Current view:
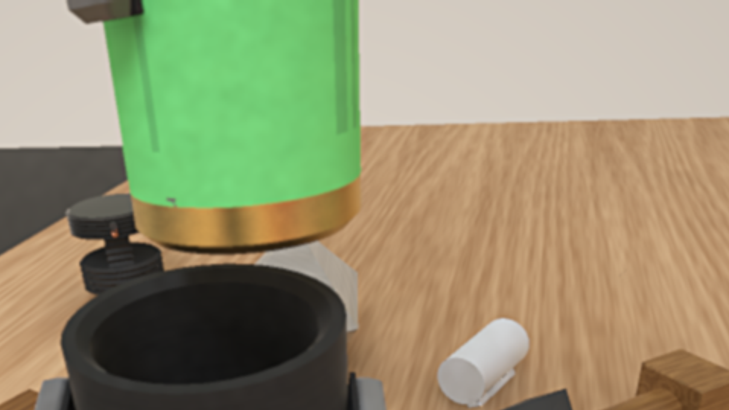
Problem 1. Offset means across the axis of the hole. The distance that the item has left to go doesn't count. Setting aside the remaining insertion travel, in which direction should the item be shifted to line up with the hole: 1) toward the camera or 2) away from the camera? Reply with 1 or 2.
1
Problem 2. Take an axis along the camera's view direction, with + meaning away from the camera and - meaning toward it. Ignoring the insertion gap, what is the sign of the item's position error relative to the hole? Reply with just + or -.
+
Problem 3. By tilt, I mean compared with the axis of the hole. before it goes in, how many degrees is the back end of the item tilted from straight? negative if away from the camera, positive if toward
-4°
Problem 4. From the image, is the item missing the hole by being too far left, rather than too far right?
No
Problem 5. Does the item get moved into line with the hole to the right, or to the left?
left
